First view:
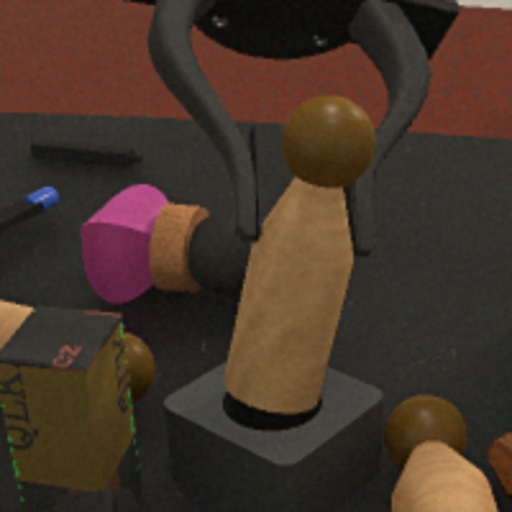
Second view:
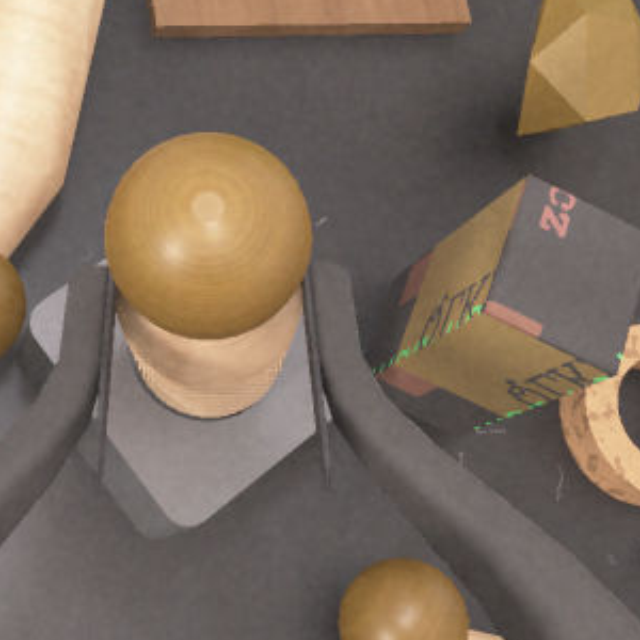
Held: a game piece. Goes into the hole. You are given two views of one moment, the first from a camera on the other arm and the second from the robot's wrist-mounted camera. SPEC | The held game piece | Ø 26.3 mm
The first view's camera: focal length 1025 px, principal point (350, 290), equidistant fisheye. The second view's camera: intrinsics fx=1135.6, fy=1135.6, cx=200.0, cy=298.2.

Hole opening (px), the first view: (272, 402)
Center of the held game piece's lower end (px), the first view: (270, 391)
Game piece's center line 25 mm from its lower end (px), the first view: (290, 307)
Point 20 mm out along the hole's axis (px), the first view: (270, 339)
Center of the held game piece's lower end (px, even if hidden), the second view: (209, 342)
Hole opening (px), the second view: (203, 344)
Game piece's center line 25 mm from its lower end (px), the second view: (209, 314)
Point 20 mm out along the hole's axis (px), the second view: (233, 314)
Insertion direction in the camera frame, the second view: [-0.24, 0.29, 0.93]
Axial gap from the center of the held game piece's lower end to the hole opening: 3 mm
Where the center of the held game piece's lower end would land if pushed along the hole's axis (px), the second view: (205, 347)
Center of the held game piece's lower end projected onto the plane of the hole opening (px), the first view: (271, 401)
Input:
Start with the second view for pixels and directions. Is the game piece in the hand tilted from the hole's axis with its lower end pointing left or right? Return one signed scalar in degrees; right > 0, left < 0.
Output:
14
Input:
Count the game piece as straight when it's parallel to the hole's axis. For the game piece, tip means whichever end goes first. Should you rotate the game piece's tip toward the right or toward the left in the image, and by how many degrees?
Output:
Toward the left, 14°
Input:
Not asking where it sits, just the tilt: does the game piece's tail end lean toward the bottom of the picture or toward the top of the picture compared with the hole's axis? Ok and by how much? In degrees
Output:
5 degrees down
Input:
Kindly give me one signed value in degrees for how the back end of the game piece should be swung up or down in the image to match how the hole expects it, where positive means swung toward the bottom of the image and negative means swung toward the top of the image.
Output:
-5°
